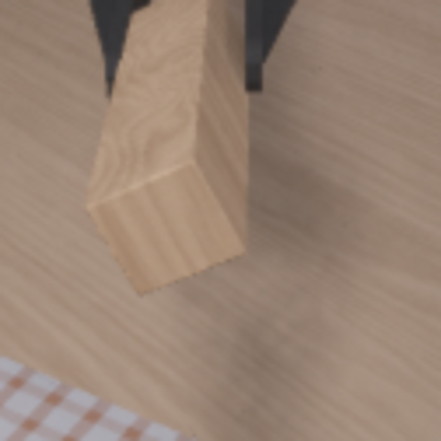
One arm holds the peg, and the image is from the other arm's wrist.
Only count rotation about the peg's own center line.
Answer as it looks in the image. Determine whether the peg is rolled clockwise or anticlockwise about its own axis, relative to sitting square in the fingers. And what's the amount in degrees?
22.9° anticlockwise

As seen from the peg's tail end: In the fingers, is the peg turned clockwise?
Yes

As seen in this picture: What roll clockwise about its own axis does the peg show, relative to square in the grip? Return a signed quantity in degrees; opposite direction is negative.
-22.9
